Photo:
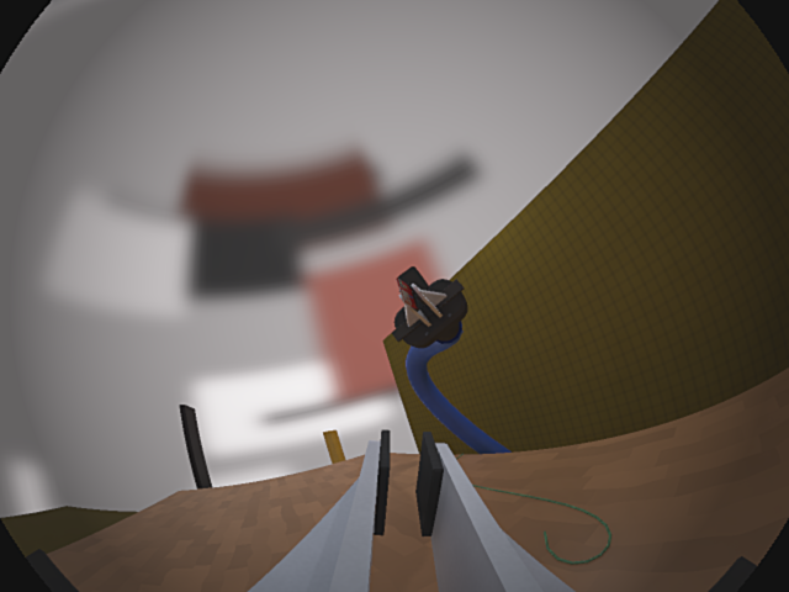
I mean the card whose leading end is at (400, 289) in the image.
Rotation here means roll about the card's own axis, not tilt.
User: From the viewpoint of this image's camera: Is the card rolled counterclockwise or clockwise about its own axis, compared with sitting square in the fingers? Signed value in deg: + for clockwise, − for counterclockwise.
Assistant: 18

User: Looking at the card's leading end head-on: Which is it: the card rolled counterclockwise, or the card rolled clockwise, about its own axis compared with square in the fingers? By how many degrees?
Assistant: Clockwise, 18°
